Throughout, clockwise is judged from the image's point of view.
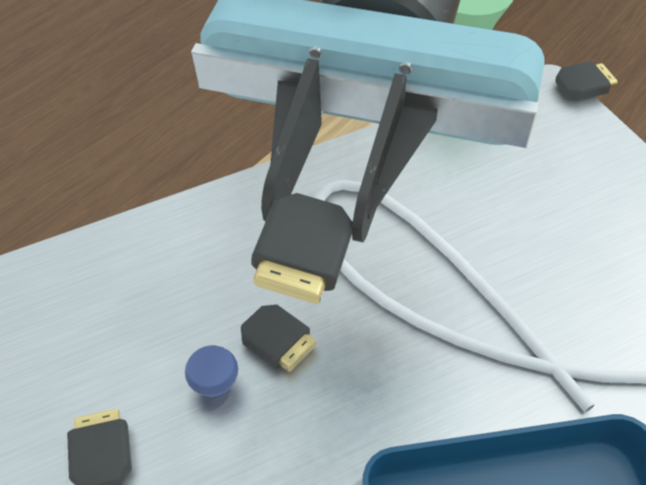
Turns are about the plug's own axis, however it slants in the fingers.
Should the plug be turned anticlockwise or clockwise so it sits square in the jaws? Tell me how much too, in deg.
anticlockwise, 8.1 degrees
